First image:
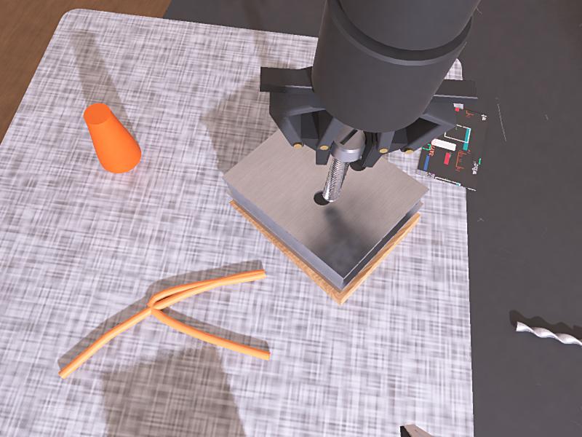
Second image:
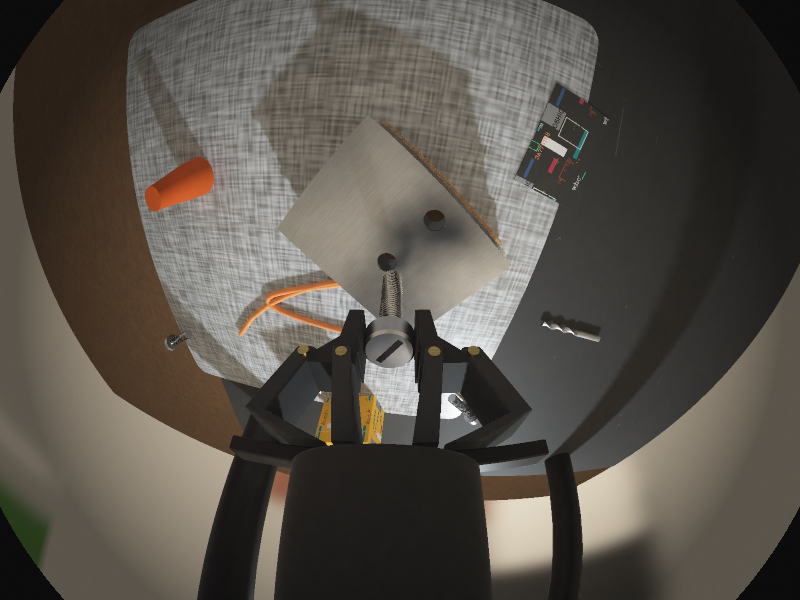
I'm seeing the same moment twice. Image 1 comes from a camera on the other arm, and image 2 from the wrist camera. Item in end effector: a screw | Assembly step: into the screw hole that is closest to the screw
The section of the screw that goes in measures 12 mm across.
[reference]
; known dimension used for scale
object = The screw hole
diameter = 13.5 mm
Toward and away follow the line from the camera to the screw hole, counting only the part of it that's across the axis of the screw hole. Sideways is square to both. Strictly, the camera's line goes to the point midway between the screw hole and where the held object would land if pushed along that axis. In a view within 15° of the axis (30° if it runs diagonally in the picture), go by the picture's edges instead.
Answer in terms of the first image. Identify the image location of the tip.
(330, 195)
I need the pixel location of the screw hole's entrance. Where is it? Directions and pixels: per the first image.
(322, 197)
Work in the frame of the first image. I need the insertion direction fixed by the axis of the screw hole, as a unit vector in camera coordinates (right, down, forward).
[0.06, 0.49, 0.87]
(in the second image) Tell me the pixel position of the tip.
(392, 278)
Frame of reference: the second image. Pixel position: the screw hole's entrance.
(387, 262)
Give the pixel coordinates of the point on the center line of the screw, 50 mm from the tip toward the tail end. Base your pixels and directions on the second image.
(390, 327)
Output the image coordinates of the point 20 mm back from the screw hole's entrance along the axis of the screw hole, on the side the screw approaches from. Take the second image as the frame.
(380, 276)
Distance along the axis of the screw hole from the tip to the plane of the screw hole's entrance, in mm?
11.3 mm
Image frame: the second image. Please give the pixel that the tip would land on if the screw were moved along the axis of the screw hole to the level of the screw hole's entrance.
(395, 270)
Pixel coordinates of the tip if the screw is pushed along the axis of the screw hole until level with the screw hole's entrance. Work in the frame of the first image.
(330, 203)
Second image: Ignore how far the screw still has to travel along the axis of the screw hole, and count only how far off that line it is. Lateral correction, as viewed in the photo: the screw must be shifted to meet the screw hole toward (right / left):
Left
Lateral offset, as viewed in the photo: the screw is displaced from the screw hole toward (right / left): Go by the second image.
Right
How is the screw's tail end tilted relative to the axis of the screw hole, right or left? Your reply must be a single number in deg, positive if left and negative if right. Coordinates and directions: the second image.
-8
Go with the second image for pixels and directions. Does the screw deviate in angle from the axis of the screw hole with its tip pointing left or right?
left
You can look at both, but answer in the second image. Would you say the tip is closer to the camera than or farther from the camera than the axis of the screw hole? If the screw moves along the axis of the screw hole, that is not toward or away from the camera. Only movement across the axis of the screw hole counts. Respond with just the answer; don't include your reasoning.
farther
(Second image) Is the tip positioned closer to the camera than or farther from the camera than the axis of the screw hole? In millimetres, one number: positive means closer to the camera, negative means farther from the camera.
-2.7
